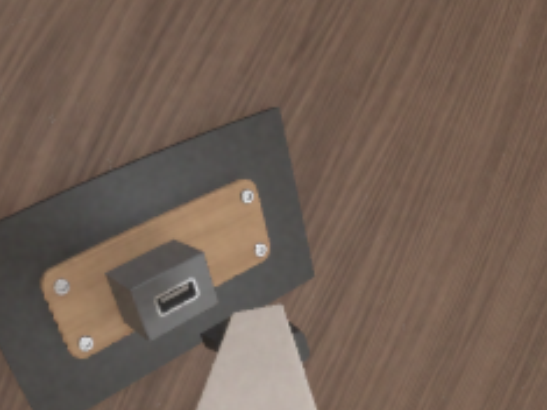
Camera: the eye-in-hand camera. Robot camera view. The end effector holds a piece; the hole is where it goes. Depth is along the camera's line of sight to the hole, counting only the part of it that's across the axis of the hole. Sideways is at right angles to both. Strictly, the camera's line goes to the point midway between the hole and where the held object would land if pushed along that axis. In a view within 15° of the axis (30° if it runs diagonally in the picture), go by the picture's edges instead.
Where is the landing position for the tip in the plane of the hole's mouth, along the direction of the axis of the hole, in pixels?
(191, 313)
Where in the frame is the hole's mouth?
(177, 297)
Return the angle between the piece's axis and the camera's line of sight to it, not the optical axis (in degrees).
32
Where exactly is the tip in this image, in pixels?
(219, 330)
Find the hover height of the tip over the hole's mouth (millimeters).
16.3
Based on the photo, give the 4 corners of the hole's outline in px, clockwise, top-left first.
(156, 299), (192, 280), (197, 295), (161, 314)
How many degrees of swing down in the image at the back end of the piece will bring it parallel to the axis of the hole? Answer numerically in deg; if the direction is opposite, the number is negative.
5
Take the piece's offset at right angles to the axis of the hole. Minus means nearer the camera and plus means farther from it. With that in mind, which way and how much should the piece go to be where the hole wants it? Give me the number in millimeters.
-7.4 mm
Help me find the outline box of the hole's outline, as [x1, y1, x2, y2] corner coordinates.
[156, 280, 197, 314]
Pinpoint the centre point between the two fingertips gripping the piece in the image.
(266, 344)
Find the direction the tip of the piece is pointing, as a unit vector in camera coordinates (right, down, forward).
[-0.59, -0.16, 0.79]
